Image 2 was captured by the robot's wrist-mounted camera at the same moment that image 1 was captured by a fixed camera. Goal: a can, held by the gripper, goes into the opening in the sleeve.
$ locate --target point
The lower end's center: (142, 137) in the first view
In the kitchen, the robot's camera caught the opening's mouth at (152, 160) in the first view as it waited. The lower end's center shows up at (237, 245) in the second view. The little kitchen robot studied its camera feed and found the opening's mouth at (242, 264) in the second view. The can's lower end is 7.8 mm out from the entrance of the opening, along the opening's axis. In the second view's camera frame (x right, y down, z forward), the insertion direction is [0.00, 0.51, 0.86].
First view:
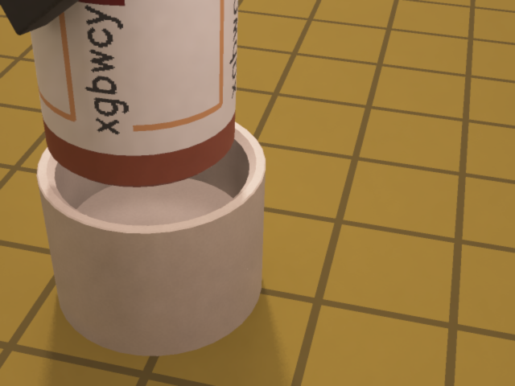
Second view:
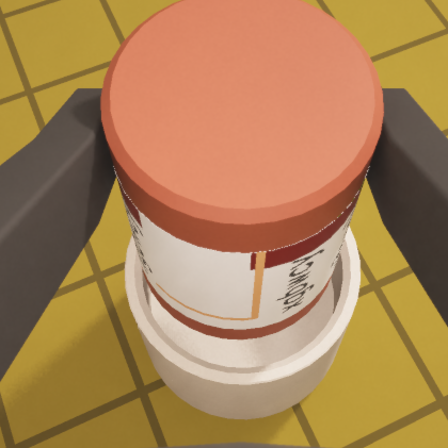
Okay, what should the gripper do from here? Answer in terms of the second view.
Shift the can 1.3 mm to the right and 2.4 mm toward the viewer. Then push it straight in.
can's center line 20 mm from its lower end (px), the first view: (138, 75)
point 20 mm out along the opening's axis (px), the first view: (148, 102)
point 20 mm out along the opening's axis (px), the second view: (242, 235)
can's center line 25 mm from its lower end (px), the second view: (239, 206)
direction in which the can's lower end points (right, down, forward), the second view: [-0.02, 0.51, 0.86]
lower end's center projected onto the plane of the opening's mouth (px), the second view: (238, 256)
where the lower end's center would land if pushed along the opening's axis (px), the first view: (143, 159)
